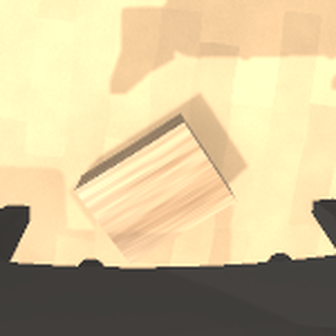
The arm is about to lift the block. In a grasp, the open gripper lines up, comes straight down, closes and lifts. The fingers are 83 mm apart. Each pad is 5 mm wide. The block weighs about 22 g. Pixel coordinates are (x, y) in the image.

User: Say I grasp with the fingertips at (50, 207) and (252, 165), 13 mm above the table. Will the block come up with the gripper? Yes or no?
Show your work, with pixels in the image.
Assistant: Way in: clear.
The fingers overlap it by 7 mm from their tips.
Width at the pads: 54 mm
Once gripped, the pads press on it about 20° from head-on.
Weight: about 22 g
Center of mass: (155, 188), 1 mm horizontally from the middle of where it's gripped
The pads can hold that.
Answer: Yes
